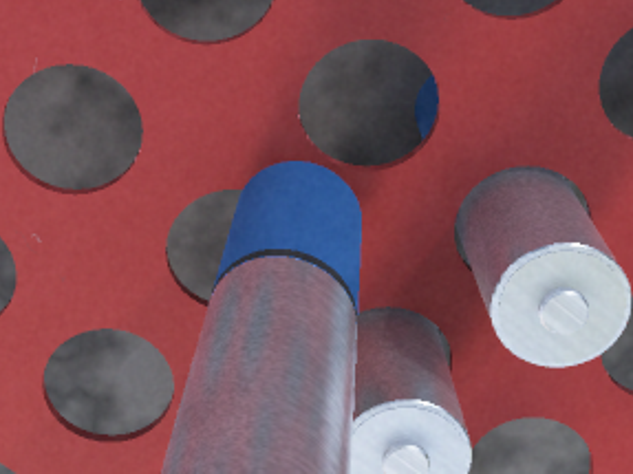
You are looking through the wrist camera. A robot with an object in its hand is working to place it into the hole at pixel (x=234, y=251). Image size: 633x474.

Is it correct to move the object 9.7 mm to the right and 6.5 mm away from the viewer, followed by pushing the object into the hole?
Not yet. That move goes the wrong way. Tilt the object's tail end 7° to the right, pivoting on its tip. Shift the object 9.7 mm to the left and 6.5 mm away from the viewer. Then push it straight in.
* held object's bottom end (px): [298, 217]
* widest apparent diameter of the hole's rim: 136 px
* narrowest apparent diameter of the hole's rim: 122 px
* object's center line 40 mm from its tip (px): [269, 399]
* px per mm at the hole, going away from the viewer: 6.0
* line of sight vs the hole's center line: 31°
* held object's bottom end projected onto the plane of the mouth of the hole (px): [298, 210]
